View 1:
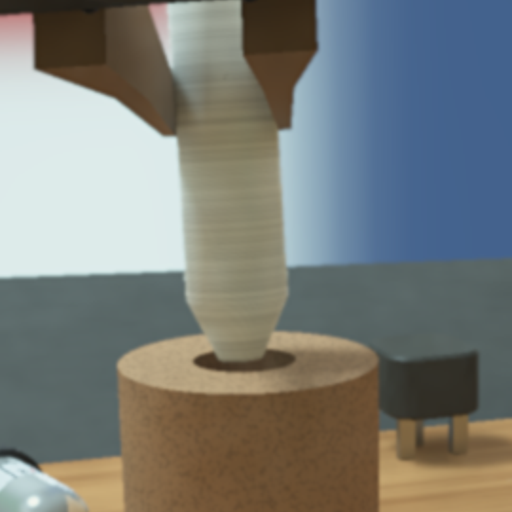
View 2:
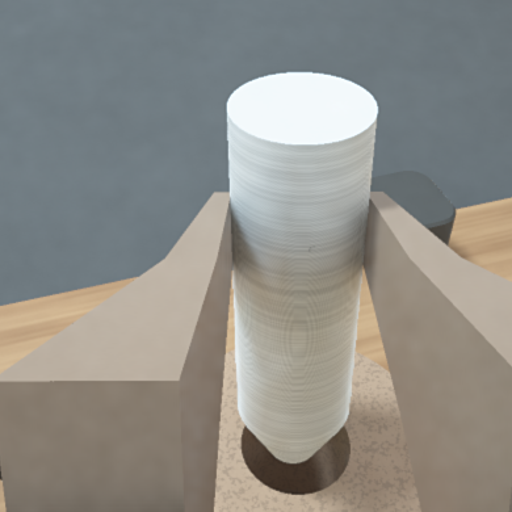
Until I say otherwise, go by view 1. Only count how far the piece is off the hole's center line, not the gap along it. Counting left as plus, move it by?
-1 mm
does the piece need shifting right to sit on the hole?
yes
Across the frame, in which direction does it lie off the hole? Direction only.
left
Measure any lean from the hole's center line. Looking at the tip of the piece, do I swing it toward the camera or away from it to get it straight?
Away
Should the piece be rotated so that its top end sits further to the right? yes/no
yes
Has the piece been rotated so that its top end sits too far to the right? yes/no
no
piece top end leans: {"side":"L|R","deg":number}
{"side":"L","deg":2}
